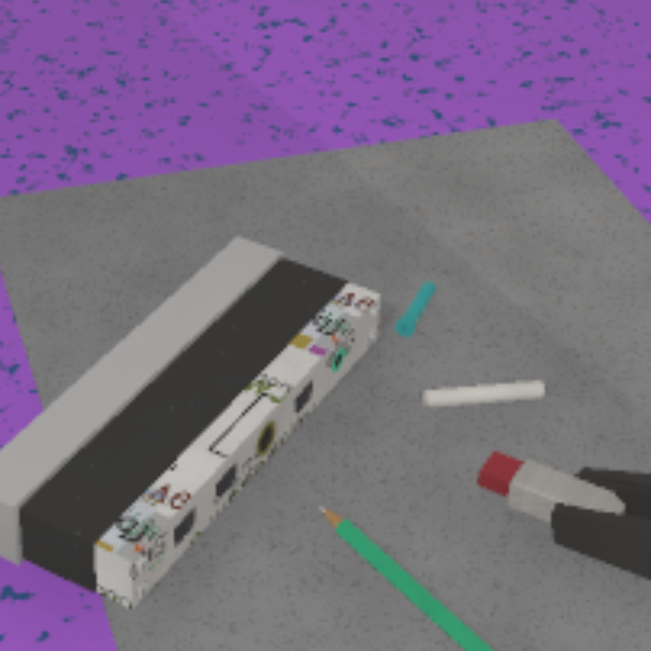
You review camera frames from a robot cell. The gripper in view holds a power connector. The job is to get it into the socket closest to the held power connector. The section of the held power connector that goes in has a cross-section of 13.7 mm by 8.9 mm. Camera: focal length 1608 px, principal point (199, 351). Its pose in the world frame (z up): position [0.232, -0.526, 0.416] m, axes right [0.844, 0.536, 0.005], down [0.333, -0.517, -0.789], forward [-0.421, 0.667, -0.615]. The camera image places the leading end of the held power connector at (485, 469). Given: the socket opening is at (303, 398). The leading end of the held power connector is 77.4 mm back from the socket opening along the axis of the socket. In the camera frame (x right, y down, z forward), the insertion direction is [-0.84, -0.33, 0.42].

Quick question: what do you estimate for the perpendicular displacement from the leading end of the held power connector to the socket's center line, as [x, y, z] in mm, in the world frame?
[0.0, -0.1, -0.1]

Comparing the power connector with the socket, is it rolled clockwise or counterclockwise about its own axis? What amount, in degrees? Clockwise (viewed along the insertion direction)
Hard to tell from this view: probably between 7° clockwise and 34° counterclockwise. A closer look or another angle would help.

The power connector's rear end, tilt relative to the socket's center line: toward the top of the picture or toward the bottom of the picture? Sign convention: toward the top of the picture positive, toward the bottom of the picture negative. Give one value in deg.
0

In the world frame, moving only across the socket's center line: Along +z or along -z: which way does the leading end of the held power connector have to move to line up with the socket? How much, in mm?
-z, 0.1 mm

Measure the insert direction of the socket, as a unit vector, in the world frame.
[-1.00, 0.00, 0.00]

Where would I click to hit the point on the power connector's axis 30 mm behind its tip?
(560, 499)

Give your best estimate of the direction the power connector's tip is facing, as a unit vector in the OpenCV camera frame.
[-0.84, -0.33, 0.42]

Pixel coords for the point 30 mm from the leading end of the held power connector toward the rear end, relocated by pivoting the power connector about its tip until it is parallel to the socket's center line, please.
(560, 499)

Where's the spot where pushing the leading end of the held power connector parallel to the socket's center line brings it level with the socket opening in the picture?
(303, 397)
